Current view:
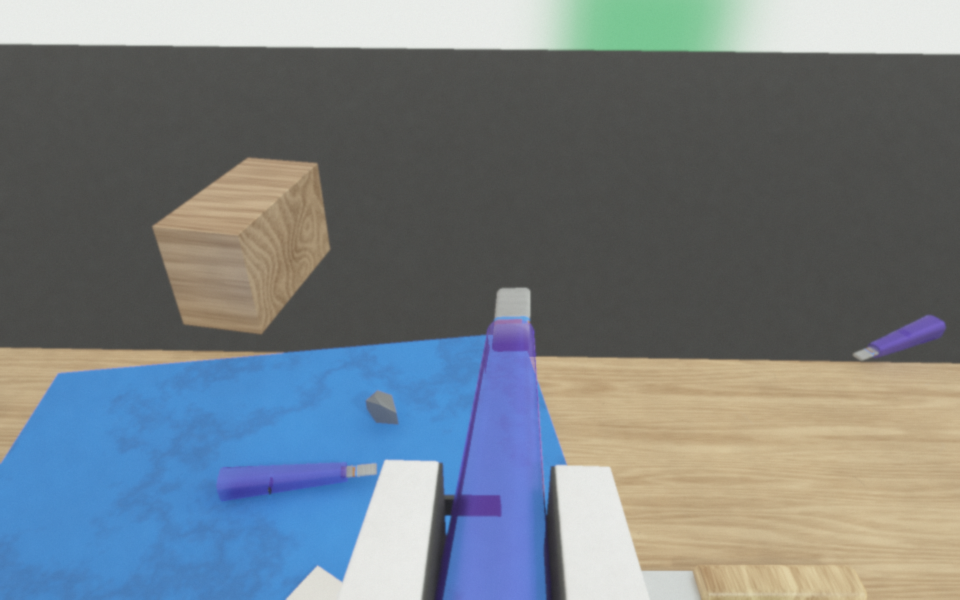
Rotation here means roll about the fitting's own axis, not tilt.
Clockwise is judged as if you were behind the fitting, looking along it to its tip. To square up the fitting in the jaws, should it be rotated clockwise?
Yes

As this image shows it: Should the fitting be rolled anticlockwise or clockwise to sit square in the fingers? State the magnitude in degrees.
5° clockwise

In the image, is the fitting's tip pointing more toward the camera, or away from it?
Away
